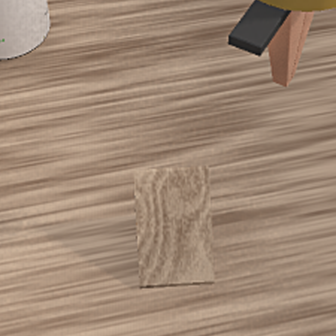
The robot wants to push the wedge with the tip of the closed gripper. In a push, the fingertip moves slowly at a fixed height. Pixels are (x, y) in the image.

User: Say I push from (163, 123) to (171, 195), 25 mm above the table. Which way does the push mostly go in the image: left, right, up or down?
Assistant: down

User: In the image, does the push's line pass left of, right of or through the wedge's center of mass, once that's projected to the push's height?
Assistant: Through it

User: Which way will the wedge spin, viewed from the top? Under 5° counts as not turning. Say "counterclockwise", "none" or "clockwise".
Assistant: none
